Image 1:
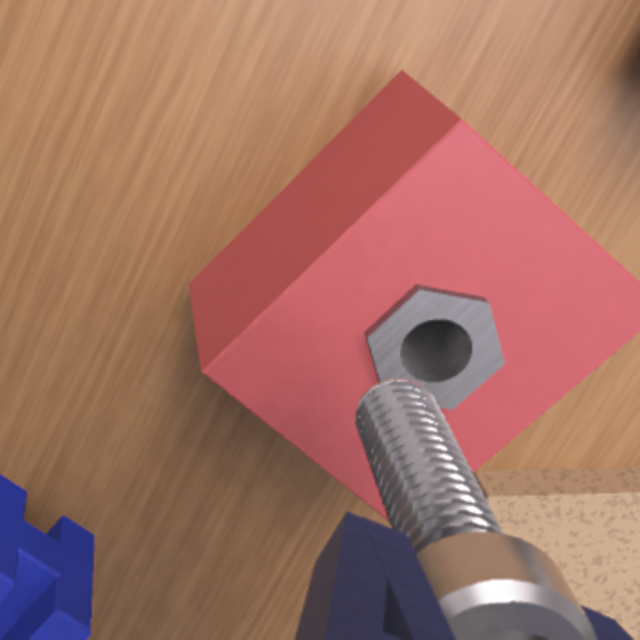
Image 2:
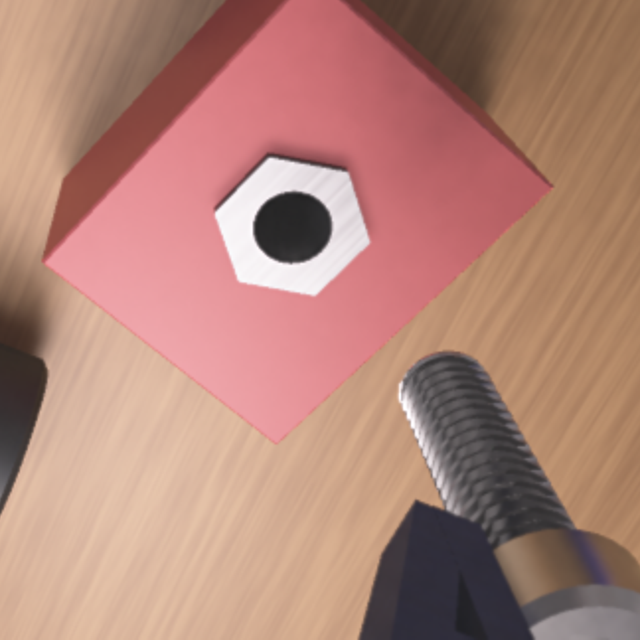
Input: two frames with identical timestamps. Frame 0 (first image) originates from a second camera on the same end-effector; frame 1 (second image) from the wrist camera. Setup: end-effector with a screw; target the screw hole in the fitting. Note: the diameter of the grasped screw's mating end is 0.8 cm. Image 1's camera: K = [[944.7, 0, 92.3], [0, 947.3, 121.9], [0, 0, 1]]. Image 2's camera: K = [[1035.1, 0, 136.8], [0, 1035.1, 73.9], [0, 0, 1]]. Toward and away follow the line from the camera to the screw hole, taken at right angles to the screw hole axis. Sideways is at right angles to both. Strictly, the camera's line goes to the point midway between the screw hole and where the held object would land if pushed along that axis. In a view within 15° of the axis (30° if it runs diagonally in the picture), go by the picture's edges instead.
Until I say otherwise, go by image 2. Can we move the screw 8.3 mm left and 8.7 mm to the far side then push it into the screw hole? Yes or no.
No. That move goes the wrong way. Move the screw 8.3 mm left and 8.7 mm to the near side. Then slide it straight in.
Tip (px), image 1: [395, 414]
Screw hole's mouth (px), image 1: [436, 351]
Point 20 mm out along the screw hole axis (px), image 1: [502, 458]
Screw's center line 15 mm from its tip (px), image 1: [441, 521]
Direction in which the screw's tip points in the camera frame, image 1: [0.07, -0.27, 0.96]
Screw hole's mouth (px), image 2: [292, 228]
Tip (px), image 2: [443, 388]
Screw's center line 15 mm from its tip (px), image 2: [504, 510]
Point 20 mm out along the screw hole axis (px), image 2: [319, 328]
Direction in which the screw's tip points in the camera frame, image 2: [-0.01, -0.30, 0.95]
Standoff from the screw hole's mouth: 20.7 mm
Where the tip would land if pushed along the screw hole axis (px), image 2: [394, 274]
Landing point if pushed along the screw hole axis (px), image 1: [346, 309]
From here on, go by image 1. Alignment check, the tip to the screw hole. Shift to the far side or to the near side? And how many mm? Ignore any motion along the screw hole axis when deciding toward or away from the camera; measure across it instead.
10.0 mm to the far side
